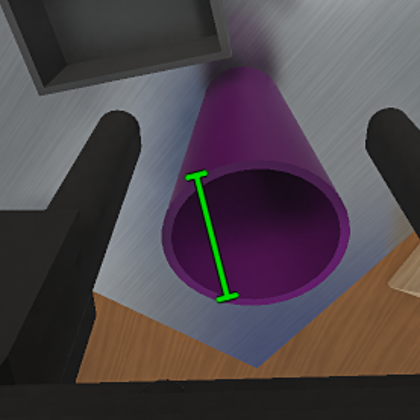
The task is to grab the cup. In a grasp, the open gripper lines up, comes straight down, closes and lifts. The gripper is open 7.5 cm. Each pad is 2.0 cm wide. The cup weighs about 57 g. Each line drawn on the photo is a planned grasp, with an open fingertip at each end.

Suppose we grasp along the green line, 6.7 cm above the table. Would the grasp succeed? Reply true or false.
false
